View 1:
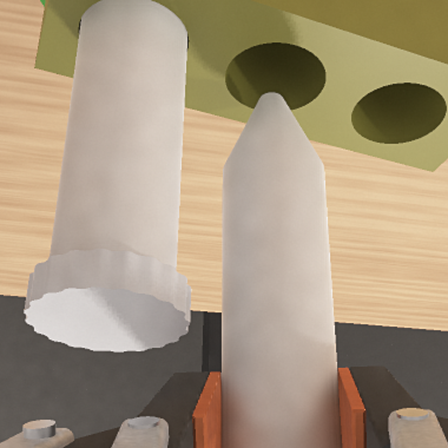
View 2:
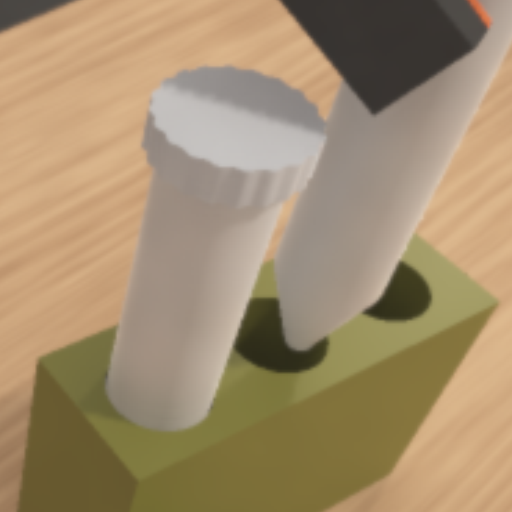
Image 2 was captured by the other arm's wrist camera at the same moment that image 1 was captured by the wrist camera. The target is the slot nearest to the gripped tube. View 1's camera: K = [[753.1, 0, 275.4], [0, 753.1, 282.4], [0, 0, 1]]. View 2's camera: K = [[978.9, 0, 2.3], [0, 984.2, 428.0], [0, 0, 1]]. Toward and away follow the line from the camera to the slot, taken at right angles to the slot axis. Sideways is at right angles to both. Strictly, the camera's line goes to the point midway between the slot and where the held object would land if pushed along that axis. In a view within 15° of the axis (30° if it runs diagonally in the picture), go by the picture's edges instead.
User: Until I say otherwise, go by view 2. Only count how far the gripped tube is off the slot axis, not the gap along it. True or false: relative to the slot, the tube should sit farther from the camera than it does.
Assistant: True

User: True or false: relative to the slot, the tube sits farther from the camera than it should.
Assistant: False

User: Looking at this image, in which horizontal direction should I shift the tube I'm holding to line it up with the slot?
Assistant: To the left.
